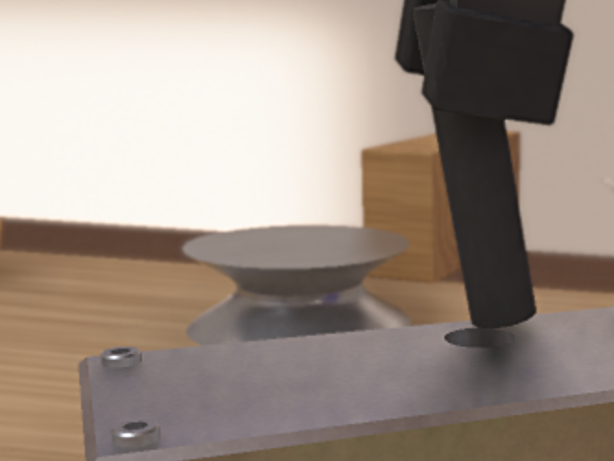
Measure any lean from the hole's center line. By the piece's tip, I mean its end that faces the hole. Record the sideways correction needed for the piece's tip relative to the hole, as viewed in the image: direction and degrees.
Left, 10°
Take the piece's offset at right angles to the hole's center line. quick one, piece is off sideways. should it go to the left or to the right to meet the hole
to the left
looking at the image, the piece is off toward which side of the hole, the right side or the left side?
the right side
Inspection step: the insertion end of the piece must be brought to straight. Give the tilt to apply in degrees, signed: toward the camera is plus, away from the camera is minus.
5°
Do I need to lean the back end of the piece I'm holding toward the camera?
No.
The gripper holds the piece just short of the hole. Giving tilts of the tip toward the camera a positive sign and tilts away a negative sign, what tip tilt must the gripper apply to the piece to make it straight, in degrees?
+5°
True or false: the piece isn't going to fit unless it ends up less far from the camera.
True
